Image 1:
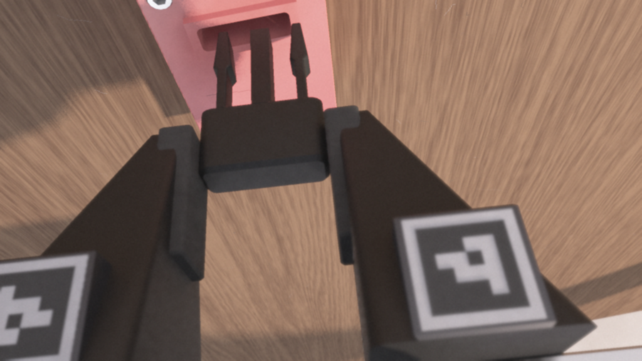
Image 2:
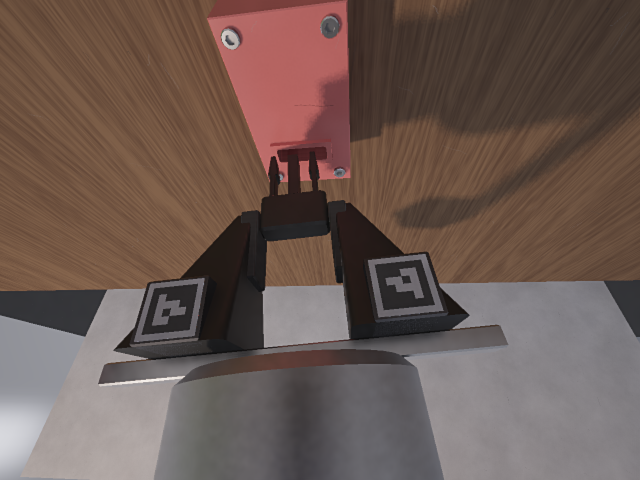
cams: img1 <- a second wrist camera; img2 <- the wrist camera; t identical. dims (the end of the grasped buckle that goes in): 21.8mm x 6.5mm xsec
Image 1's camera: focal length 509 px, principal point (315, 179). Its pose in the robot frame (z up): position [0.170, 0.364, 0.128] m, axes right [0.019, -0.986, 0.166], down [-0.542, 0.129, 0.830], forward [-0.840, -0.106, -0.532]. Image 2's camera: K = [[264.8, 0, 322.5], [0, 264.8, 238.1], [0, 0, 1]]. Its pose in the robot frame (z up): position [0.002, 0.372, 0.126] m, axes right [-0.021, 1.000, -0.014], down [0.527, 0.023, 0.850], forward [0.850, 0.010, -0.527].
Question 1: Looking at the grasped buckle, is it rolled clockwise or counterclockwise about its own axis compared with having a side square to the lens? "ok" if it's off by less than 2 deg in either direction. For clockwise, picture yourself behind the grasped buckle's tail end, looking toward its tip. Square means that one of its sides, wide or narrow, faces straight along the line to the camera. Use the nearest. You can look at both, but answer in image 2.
counterclockwise
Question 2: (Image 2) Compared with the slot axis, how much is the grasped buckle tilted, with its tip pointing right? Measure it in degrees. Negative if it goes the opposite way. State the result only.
-5
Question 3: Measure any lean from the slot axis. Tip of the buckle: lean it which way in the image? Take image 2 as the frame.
Right
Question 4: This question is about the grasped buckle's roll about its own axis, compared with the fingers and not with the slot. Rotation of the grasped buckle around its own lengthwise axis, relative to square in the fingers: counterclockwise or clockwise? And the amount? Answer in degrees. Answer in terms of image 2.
0 deg
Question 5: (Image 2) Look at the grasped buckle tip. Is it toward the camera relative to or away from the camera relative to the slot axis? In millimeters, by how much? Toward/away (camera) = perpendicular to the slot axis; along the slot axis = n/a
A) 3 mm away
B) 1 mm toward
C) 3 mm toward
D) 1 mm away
D
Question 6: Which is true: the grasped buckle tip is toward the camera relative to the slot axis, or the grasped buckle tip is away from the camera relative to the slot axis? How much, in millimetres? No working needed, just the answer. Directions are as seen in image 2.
away, 1 mm
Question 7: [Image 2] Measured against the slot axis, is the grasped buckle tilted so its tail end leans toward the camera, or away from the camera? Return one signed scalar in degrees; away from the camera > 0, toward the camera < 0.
-1
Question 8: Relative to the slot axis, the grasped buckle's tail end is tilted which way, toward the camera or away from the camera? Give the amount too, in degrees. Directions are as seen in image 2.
toward, 1 deg
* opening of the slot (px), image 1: (245, 32)
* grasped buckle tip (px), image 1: (261, 37)
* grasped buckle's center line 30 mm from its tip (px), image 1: (264, 137)
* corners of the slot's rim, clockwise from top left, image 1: (195, 29), (288, 11), (293, 34), (204, 52)
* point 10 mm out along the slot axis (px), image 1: (249, 61)
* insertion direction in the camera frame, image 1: [-0.17, -0.83, 0.53]
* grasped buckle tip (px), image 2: (293, 159)
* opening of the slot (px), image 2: (302, 154)
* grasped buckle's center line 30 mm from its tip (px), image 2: (295, 212)
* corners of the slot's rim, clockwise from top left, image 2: (276, 150), (326, 146), (327, 159), (280, 162)
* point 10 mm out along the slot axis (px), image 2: (301, 170)
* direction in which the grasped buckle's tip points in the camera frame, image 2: [-0.08, -0.84, 0.53]
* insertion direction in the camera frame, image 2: [0.01, -0.85, 0.53]
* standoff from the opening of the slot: 3 mm
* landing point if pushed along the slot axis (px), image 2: (294, 155)
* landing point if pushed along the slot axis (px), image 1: (260, 29)
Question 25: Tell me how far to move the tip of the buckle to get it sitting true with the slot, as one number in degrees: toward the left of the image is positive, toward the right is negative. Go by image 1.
5°
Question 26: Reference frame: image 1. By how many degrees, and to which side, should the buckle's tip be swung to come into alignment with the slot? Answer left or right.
5 degrees, left
